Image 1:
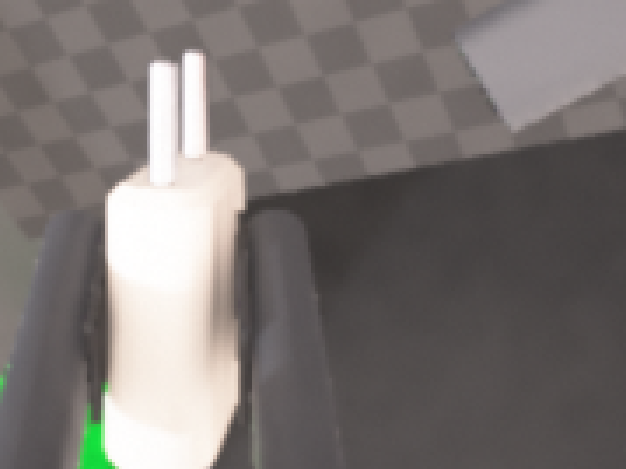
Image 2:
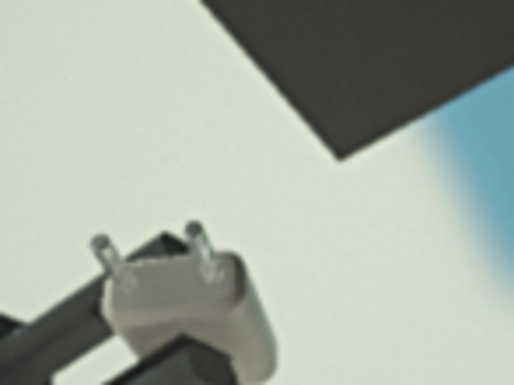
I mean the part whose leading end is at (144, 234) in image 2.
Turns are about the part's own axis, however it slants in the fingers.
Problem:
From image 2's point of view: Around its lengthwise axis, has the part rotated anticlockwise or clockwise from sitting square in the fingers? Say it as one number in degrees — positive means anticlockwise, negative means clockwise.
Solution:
-13.6
